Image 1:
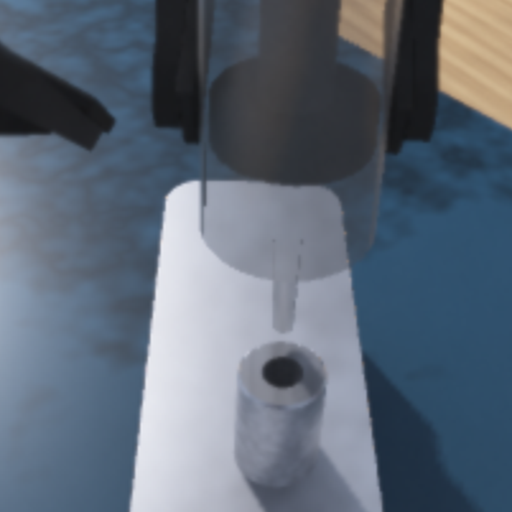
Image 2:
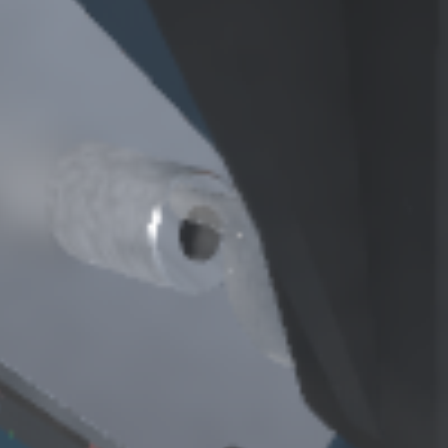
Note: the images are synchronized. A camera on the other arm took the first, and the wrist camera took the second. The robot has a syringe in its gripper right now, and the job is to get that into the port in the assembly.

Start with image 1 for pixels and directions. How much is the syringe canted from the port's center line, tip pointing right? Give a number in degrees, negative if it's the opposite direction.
1
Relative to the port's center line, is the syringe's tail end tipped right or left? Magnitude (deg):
1 degree left
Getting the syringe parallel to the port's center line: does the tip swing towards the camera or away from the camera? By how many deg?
0 degrees
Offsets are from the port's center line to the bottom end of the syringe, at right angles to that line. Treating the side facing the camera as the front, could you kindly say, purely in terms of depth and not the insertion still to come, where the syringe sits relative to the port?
Behind it
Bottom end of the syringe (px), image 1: (282, 325)
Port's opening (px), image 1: (282, 372)
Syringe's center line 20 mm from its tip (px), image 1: (289, 209)
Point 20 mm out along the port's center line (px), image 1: (291, 256)
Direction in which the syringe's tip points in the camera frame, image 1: [-0.07, 0.85, 0.53]
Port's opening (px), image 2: (201, 233)
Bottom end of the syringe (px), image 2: (181, 200)
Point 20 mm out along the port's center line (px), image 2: (350, 278)
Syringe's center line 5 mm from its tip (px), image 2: (217, 211)
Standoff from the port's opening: 3 mm
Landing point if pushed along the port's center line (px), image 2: (162, 195)
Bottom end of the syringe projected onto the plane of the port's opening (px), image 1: (281, 339)
